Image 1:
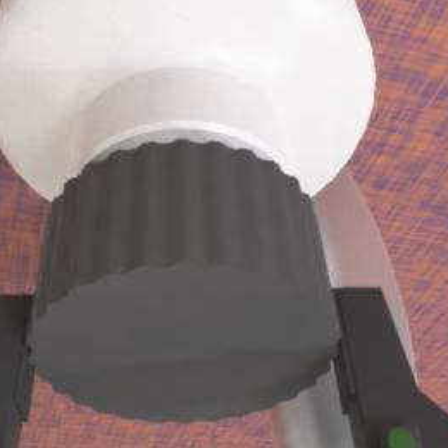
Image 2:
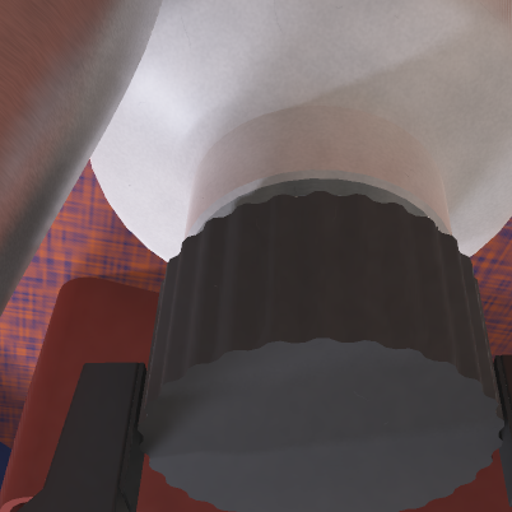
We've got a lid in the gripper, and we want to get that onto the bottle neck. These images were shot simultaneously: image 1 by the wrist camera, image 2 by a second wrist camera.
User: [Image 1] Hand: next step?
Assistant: It's lined up and straight, so slide it straight on.
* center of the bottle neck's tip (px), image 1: [181, 212]
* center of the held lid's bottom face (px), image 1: [182, 238]
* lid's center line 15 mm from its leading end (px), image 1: [183, 294]
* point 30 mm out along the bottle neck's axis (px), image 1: [184, 324]
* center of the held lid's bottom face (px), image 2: [319, 306]
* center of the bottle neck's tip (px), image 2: [318, 275]
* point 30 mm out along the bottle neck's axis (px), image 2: [321, 408]
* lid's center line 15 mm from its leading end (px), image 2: [320, 372]
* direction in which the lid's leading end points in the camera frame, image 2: [-0.02, -0.73, 0.68]
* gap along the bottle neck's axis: 0.8 cm
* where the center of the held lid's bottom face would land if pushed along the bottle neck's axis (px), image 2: [319, 275]
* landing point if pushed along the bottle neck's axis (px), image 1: [181, 212]
